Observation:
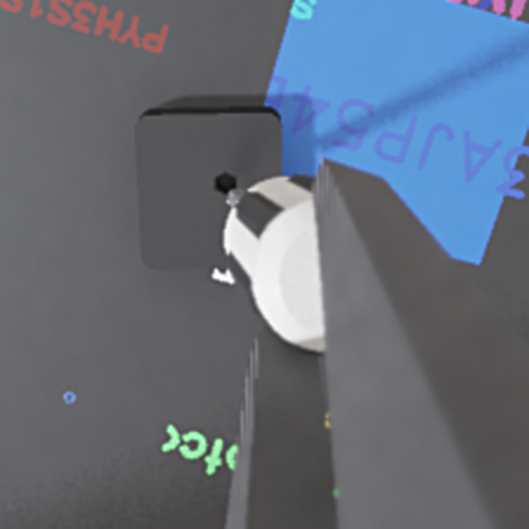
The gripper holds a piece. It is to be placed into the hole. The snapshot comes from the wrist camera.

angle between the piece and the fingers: 16 degrees
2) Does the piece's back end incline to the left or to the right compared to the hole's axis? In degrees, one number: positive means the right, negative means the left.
8
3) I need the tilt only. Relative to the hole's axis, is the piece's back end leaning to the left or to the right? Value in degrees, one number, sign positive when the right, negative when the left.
8
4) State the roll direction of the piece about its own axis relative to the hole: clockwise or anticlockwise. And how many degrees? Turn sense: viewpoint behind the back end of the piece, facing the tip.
Hard to tell from this view: somewhere between 38 degrees clockwise and 9 degrees clockwise. A closer look or another angle would help.
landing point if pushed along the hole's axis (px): (239, 183)
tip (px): (237, 198)
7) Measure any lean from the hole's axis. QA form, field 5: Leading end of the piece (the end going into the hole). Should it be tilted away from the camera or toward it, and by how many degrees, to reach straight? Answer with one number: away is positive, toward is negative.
-14°
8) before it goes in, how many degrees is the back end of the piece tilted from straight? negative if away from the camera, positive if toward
+14°
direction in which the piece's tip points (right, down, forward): [-0.15, 0.03, 0.99]
